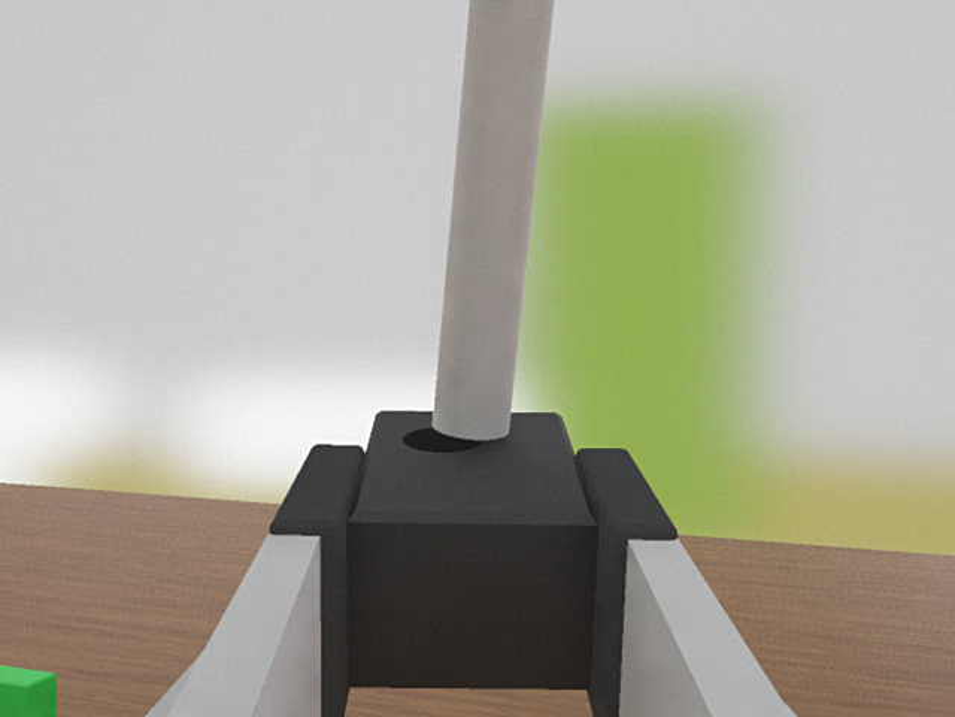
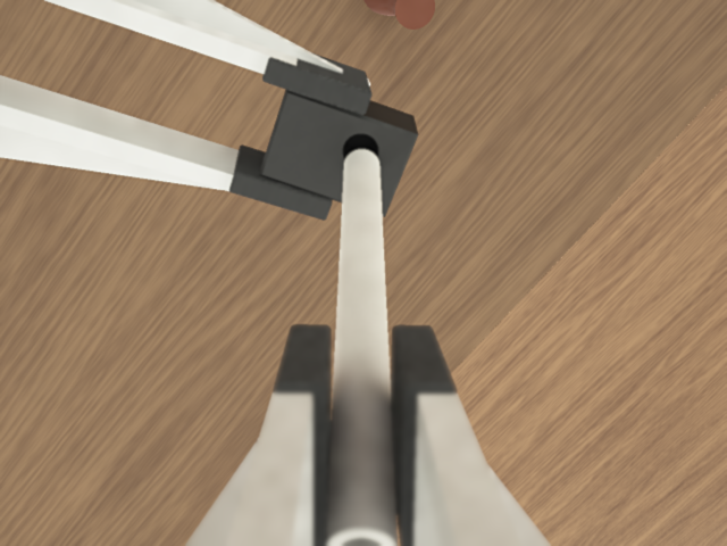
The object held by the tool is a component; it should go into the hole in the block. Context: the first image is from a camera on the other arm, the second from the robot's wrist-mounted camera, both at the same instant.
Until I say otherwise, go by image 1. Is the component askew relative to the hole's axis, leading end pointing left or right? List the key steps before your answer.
Leading end at (470, 427)
30 mm back along its center line: (494, 183)
If it were straight, that would be at (476, 183)
The difference has a component of 18.4 px right
At about 8.51 px/mm, that's 18.4 / 8.51 = 2.2 mm
Its back end leans asin(2.2 / 30) = 4° that way, so its leading end points left
=> left
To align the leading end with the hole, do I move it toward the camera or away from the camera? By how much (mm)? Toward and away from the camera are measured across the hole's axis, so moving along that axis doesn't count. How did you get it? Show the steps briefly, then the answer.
Image 1: leading end at (470, 427), hole at (442, 439)
Image 2: leading end at (361, 166), hole at (360, 151)
Let g be the gap along the axis, d the offset away from image 1's camera, and s the offset to the right in image 1
s ≈ 3.5 mm
In image 1 it looks 1.5 mm out along the axis: 0.95 g + 0.32 d = 1.5
In image 2 it looks 0.2 mm across the axis (right is positive): 0.93 d - 0.37 s = 0.2
Solving: g = 1.0 mm, d = 1.6 mm
=> toward, 1.6 mm
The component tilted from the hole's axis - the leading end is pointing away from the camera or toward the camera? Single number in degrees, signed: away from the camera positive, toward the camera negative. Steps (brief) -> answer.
If it were straight, the component would be seen about 72° from end-on
It's seen about 73° from end-on
Its back end leans 73 - 72 = 1° away from the camera, so its leading end points toward the camera
=> -1
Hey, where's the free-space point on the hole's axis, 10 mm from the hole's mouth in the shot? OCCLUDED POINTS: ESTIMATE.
(443, 360)
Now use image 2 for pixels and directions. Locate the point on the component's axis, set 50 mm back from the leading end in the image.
(361, 260)
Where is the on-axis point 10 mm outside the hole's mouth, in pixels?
(361, 163)
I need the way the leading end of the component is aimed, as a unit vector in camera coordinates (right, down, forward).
[0.00, -0.52, 0.85]
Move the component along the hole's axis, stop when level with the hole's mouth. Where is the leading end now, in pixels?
(361, 164)
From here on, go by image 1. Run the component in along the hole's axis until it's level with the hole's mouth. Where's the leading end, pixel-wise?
(470, 436)
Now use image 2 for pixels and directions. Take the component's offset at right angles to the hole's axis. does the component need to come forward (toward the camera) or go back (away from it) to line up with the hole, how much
forward, 3.8 mm
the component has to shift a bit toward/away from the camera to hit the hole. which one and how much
toward, 3.8 mm
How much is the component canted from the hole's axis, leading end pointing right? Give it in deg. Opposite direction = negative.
+1
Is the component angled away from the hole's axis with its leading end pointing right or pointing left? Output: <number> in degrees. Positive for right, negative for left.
+1
